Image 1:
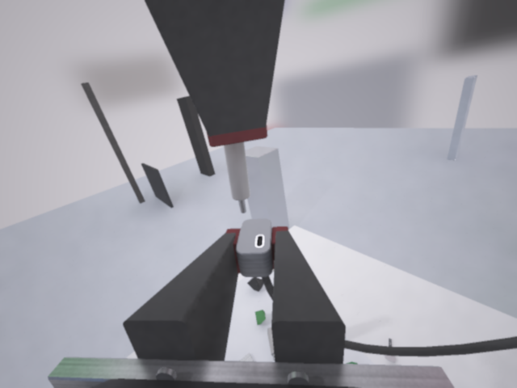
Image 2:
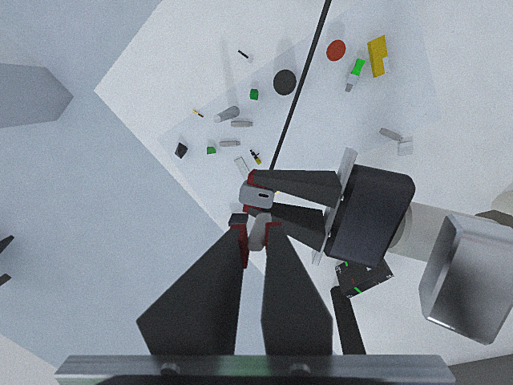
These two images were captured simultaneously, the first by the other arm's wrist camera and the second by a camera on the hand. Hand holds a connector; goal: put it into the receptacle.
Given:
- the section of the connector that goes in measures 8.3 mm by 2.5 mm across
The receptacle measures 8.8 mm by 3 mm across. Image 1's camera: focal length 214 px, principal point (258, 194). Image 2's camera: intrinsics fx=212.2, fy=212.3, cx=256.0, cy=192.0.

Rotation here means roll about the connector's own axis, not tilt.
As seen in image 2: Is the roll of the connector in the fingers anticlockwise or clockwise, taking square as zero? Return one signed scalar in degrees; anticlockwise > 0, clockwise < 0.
-0.1

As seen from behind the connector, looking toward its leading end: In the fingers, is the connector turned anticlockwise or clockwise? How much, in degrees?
Clockwise, 0.1°

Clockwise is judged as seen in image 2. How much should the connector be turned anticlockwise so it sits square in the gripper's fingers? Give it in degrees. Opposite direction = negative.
0.1
